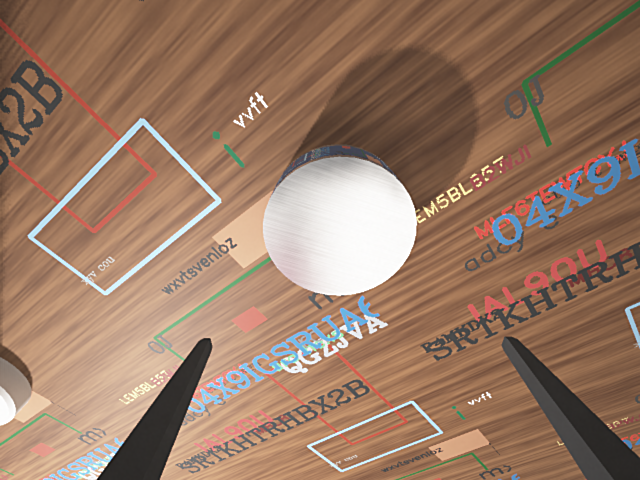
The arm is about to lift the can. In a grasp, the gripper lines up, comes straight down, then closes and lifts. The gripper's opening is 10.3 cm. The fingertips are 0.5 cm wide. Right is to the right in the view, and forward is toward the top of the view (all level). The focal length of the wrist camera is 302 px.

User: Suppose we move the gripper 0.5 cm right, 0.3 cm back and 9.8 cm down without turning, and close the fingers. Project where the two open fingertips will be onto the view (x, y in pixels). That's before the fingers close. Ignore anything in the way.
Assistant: (269, 232) and (428, 230)

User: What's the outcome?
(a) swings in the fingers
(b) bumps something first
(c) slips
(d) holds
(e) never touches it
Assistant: d
